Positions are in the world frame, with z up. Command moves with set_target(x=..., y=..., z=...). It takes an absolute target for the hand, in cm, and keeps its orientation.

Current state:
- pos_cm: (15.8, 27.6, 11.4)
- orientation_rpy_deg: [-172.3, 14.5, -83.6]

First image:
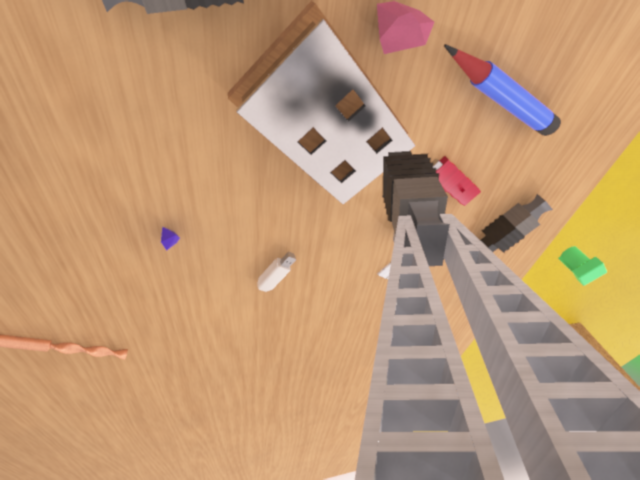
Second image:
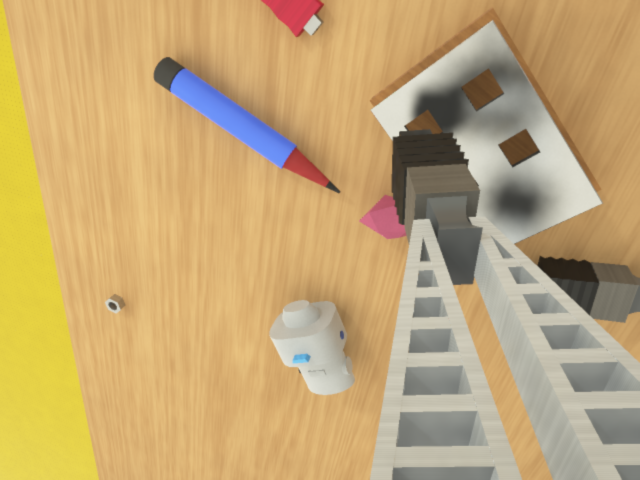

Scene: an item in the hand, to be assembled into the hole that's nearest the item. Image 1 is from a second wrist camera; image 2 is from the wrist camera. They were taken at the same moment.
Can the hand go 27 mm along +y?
set_target(x=15.8, y=30.3, z=11.4)
